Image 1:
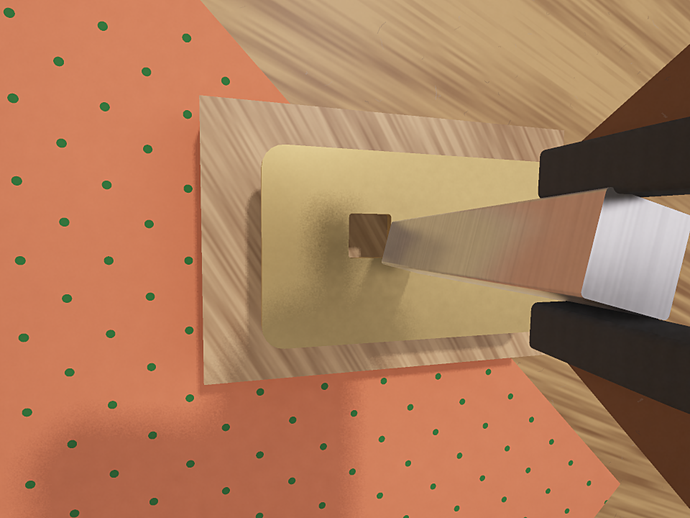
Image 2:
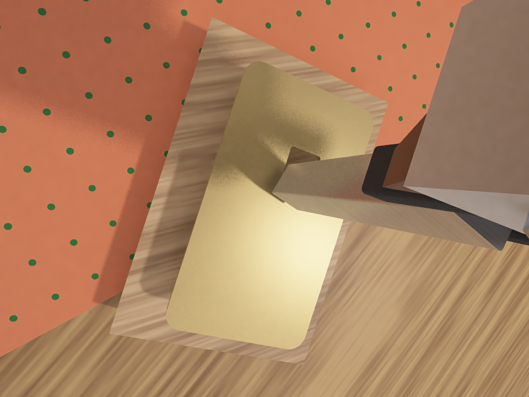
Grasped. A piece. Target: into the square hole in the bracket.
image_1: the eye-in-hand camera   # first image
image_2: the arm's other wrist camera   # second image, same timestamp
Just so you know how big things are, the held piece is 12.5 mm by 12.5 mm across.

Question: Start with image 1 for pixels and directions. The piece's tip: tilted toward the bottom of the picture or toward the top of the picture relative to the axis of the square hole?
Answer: Down
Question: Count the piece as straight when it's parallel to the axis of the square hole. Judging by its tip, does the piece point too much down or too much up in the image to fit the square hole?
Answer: down
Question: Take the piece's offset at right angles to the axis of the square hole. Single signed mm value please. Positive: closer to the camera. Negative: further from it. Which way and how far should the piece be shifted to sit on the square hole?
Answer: 9.1
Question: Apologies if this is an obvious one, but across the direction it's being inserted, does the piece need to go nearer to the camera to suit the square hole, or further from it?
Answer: nearer
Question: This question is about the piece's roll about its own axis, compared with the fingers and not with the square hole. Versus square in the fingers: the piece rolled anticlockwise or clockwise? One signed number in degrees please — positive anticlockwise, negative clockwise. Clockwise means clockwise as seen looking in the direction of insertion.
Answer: -15
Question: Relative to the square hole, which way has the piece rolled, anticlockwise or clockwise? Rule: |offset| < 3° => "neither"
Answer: Clockwise
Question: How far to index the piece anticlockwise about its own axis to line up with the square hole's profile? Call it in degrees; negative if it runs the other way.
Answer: +15
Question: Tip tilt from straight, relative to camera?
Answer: 3° away from the camera.
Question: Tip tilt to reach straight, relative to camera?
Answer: 3° toward the camera.
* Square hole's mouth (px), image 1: [370, 236]
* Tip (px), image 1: [406, 247]
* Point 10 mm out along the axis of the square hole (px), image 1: [382, 237]
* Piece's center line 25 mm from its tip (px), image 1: [448, 249]
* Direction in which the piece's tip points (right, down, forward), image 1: [-0.22, -0.04, 0.98]
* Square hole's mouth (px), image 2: [301, 167]
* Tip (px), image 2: [293, 187]
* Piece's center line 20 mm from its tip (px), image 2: [321, 188]
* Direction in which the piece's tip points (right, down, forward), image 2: [-0.33, -0.05, 0.94]
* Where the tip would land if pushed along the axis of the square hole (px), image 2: [287, 186]
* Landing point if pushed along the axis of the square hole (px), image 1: [397, 246]
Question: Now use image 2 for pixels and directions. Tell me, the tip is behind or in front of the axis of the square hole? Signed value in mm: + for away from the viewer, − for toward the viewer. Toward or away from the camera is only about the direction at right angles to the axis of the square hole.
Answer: -5.3
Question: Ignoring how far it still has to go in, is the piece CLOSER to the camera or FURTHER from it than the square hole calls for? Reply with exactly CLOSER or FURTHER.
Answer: CLOSER
